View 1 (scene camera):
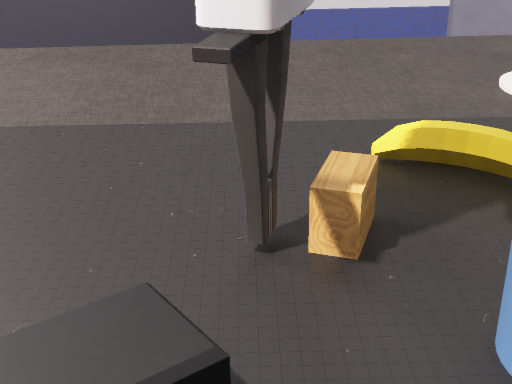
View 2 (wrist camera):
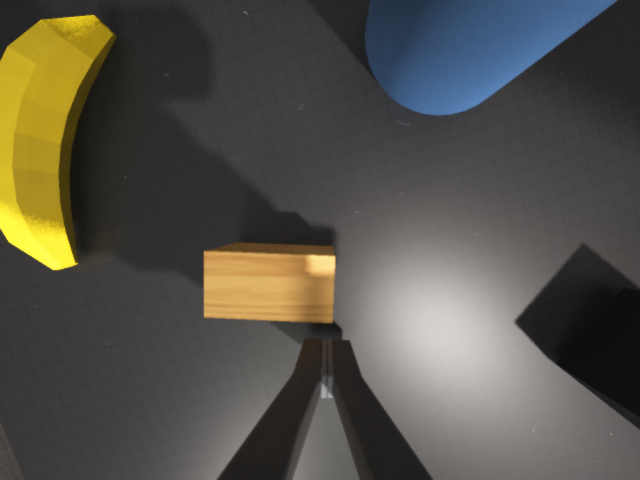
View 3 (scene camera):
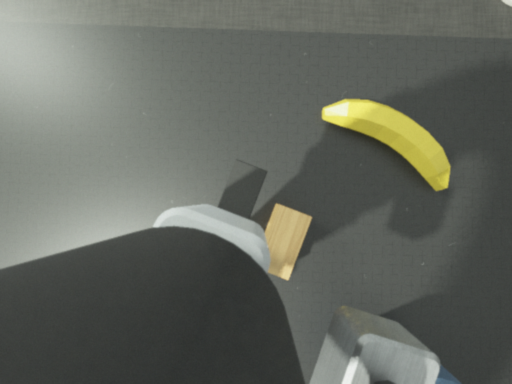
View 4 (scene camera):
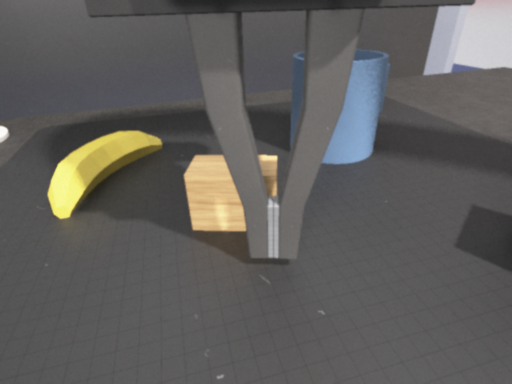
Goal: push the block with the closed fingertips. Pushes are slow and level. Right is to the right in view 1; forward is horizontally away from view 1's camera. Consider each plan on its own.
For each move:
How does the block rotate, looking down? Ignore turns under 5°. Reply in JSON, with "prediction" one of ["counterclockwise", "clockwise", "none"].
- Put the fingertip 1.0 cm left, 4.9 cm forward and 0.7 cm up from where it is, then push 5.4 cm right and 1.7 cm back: {"prediction": "clockwise"}
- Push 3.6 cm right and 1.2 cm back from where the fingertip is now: {"prediction": "counterclockwise"}
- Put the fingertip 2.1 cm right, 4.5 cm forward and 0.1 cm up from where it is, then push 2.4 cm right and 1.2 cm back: {"prediction": "clockwise"}
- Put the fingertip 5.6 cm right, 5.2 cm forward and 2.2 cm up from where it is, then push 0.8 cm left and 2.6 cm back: {"prediction": "none"}
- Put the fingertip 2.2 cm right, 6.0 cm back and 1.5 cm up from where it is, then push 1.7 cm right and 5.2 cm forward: {"prediction": "none"}
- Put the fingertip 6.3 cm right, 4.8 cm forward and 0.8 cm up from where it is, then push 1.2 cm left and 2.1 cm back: {"prediction": "none"}
